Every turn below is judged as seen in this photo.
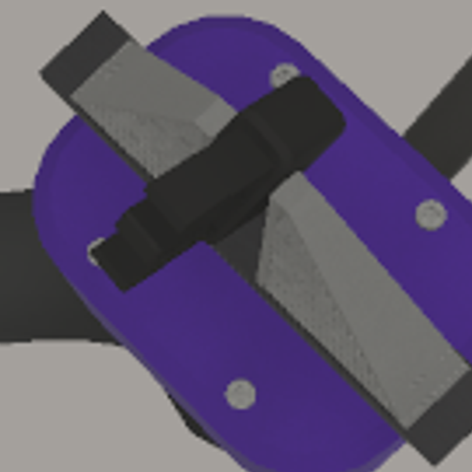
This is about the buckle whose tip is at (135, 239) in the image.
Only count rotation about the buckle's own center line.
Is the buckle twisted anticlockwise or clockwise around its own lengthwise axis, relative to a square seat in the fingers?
clockwise
